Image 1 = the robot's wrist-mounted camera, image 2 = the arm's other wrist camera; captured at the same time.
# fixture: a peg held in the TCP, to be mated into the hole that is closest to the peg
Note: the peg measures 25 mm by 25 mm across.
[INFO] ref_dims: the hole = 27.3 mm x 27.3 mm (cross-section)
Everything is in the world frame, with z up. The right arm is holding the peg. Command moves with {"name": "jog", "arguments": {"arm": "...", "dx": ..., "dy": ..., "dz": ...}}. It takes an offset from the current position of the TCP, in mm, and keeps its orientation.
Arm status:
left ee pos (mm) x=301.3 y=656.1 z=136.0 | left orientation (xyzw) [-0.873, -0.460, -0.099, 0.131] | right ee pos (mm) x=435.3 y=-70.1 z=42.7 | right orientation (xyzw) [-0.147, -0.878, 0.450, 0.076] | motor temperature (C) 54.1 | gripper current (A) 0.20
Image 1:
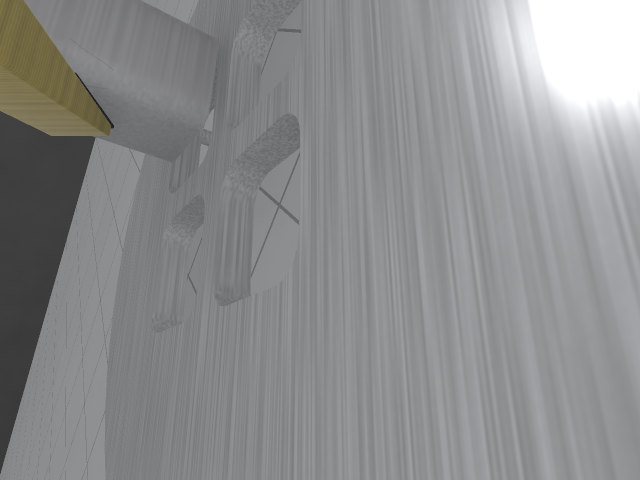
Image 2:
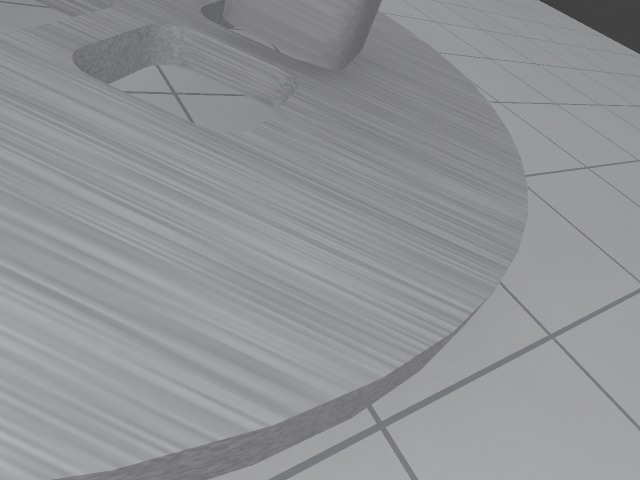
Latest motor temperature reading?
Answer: 54.1 C

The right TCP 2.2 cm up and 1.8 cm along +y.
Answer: {"name": "jog", "arguments": {"arm": "right", "dx": 0.0, "dy": 18.0, "dz": 22.0}}

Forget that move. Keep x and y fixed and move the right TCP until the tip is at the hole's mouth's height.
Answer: {"name": "jog", "arguments": {"arm": "right", "dx": 0.0, "dy": 0.0, "dz": -1.6}}
